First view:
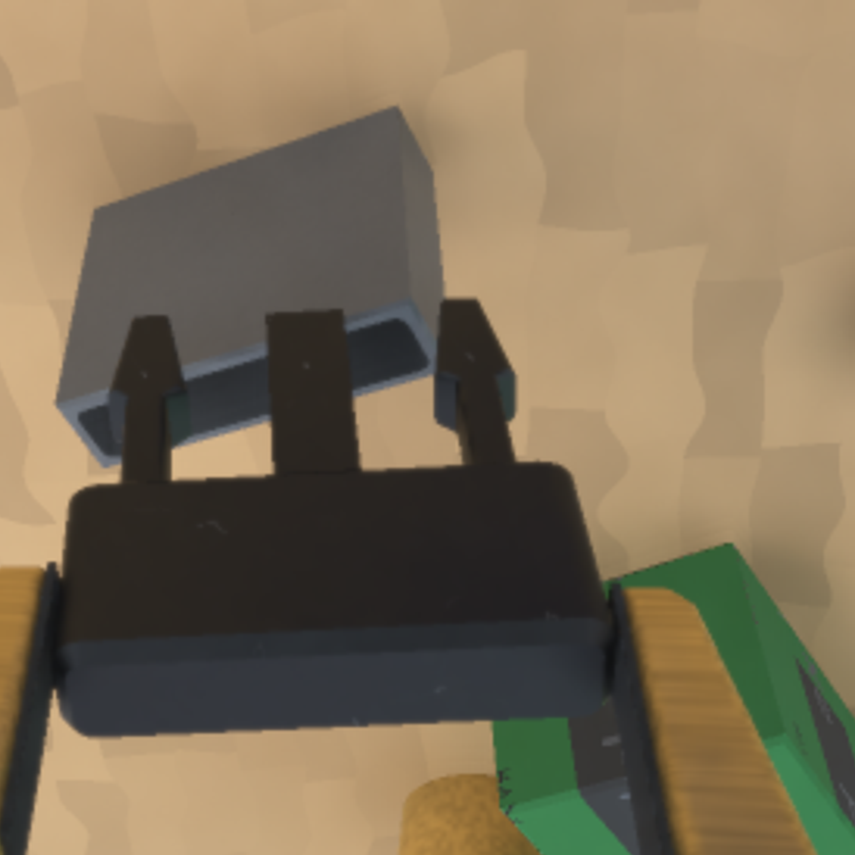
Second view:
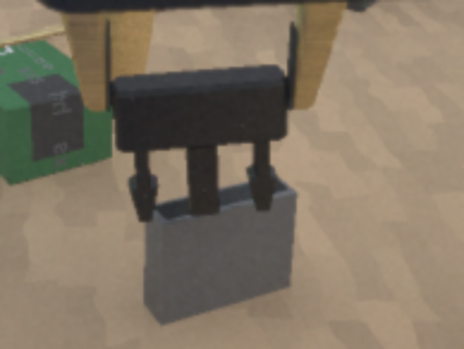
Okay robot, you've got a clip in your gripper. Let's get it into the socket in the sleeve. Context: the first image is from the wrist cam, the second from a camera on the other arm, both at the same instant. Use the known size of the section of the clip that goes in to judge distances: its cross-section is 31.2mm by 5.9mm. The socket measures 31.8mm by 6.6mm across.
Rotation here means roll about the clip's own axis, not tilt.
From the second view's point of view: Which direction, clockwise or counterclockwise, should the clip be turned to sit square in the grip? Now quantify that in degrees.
clockwise, 2.2°
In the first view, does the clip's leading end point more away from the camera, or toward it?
away
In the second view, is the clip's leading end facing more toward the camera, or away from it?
away
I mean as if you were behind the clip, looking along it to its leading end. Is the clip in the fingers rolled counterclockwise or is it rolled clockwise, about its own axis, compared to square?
counterclockwise
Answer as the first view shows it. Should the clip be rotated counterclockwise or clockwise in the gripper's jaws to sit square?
clockwise
